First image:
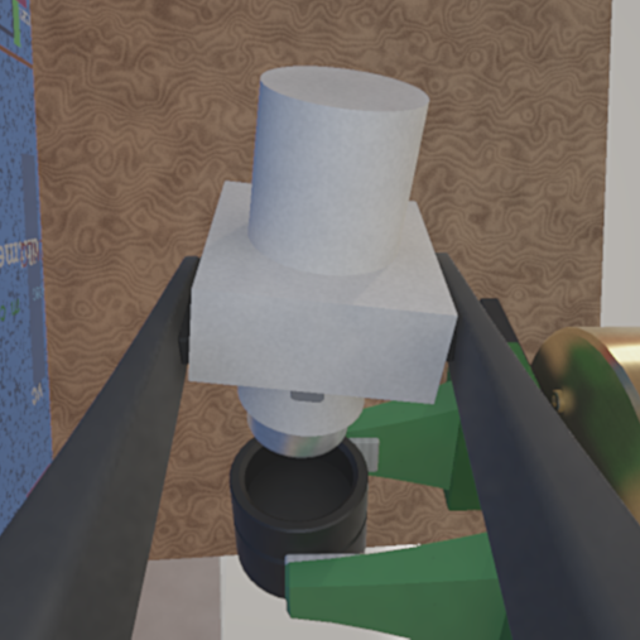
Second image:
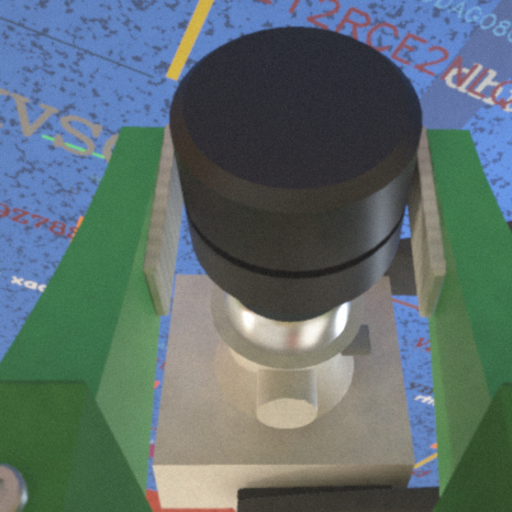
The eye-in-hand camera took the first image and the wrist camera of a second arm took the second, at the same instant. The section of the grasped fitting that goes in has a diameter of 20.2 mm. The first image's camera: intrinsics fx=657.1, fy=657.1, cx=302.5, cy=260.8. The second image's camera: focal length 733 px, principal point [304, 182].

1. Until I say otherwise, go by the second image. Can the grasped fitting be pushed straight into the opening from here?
Not yet. Tilt the grasped fitting's back end 2° right and 8° to the far side, pivoting on its tip. Then push it straight in.
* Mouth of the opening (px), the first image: [298, 471]
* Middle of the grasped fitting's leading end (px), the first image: [296, 422]
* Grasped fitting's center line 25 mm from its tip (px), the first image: [311, 318]
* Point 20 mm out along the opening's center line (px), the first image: [296, 399]
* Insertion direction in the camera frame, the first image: [0.02, 0.86, 0.51]
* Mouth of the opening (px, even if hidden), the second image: [295, 221]
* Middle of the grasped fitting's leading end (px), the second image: [289, 270]
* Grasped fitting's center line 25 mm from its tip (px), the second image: [284, 359]
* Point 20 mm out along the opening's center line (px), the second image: [294, 292]
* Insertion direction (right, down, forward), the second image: [0.01, -0.62, -0.79]
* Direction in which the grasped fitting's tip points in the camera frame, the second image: [0.05, -0.72, -0.69]
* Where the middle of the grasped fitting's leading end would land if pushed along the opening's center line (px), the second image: [289, 221]
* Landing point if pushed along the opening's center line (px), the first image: [298, 468]
